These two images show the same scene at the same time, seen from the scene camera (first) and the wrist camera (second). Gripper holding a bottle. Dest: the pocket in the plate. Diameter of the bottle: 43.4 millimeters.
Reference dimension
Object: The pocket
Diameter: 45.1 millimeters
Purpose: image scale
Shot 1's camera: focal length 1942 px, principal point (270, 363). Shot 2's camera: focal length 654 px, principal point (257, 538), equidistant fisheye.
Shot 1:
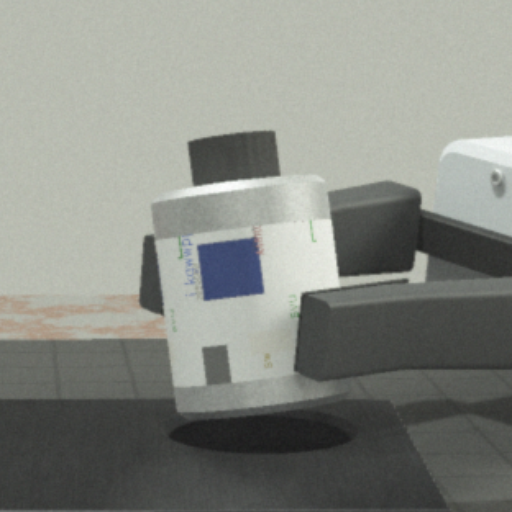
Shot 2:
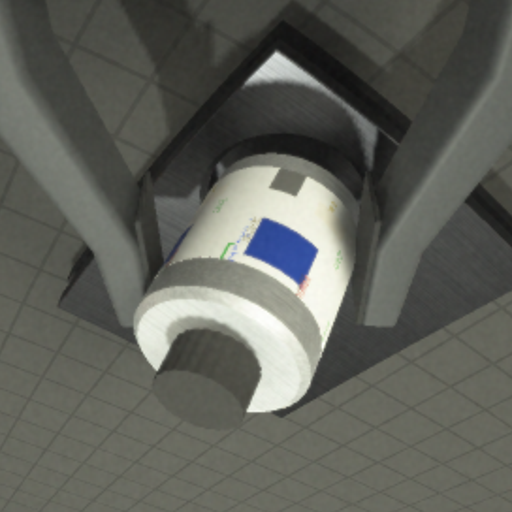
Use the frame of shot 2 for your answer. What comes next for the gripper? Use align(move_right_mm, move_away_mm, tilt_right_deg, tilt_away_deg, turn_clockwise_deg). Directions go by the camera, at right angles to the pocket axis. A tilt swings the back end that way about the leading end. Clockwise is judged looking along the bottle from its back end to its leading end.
align(-1.2, 0.8, 12, -1, 0)
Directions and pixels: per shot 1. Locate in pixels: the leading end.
(265, 408)
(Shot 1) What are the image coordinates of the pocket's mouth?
(260, 429)
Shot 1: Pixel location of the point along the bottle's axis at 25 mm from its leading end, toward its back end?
(252, 307)
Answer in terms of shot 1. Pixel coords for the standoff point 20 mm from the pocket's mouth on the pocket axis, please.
(261, 349)
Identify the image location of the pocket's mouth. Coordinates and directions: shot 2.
(286, 204)
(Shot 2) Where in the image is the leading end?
(289, 214)
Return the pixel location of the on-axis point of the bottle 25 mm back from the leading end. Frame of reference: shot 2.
(259, 272)
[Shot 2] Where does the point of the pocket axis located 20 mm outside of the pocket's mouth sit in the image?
(279, 250)
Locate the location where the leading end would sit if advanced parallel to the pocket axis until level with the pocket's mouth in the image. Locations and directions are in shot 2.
(290, 202)
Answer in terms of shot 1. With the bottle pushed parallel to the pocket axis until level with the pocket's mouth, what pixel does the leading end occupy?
(265, 429)
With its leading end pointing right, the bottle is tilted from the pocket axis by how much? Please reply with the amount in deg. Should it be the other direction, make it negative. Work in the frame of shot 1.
8
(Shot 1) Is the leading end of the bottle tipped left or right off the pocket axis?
right
